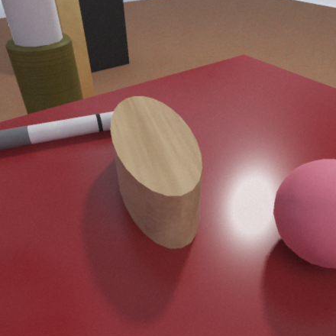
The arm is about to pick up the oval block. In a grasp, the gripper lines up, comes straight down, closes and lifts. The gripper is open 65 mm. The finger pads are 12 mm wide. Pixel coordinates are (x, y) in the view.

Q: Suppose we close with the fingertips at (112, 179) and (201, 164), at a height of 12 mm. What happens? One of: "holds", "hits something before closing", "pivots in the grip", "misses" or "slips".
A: holds
